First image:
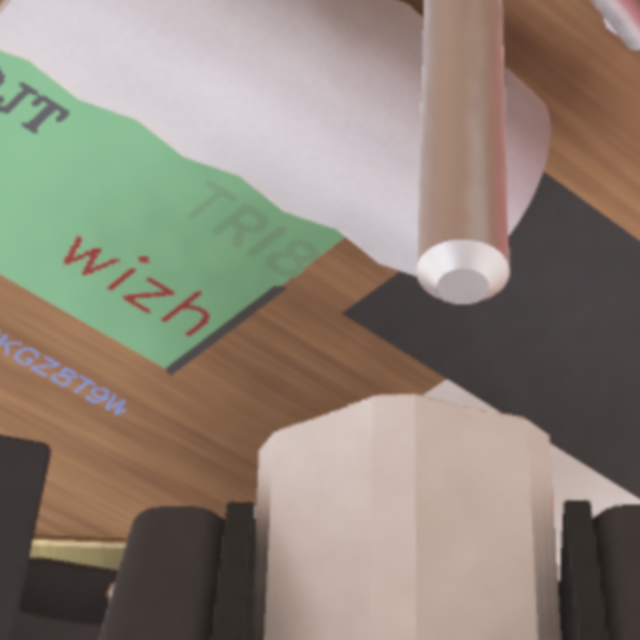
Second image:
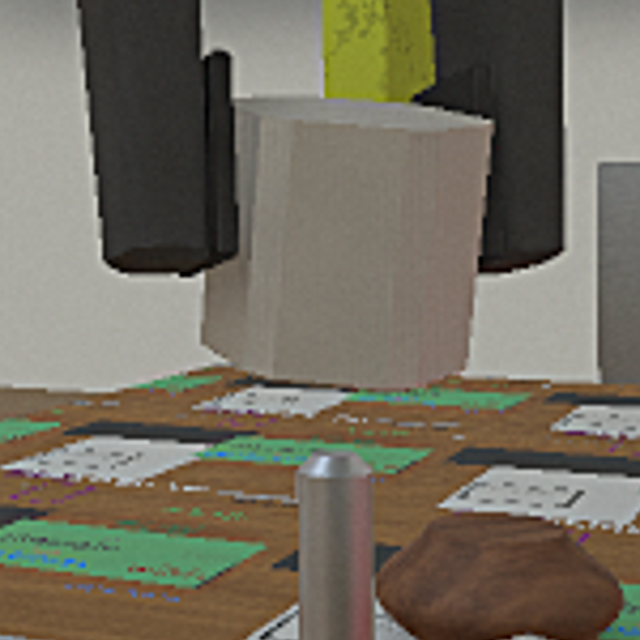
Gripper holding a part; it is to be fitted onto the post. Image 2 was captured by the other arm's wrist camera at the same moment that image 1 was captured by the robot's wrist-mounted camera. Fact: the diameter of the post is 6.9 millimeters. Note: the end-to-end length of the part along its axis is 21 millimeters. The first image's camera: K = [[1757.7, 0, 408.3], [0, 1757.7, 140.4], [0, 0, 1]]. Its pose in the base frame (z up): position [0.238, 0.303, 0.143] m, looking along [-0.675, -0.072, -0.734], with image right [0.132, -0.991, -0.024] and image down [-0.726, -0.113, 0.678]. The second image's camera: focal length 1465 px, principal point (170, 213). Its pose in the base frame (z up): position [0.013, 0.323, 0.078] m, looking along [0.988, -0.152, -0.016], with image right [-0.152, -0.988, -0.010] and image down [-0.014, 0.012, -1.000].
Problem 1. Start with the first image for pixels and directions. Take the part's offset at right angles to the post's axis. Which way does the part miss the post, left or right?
left
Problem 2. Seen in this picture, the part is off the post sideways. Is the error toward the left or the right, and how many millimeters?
Toward the left, 3.8 mm
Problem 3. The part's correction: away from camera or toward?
Toward the camera.
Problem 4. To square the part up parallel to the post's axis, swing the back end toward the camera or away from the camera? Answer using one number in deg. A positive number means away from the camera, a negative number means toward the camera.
-10
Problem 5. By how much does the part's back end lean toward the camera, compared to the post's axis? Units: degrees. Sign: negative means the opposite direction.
-10
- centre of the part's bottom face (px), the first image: (409, 466)
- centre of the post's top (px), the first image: (462, 286)
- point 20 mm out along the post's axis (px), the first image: (462, 509)
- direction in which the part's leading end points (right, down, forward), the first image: [0.00, -0.80, 0.60]
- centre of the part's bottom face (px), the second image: (332, 353)
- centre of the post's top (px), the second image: (335, 453)
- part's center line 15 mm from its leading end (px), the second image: (347, 179)
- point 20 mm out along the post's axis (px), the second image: (333, 234)
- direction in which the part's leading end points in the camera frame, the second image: [-0.07, 0.98, 0.18]
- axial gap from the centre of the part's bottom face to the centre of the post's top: 10.2 mm
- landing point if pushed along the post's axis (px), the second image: (333, 473)
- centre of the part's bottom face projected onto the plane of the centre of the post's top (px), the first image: (412, 360)
